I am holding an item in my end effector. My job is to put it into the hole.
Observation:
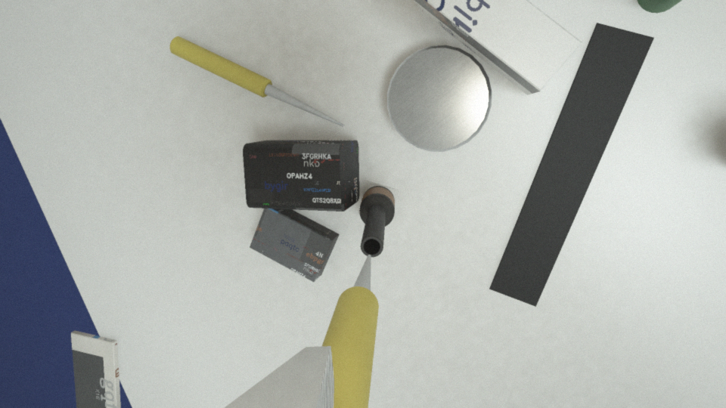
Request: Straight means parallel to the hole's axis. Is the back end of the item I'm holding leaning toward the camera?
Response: Yes.
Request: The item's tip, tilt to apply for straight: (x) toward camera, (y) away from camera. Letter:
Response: x
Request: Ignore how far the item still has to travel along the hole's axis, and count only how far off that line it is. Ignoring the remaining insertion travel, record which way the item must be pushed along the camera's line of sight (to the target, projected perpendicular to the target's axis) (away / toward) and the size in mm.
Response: Away, 5.5 mm
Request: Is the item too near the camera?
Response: Yes
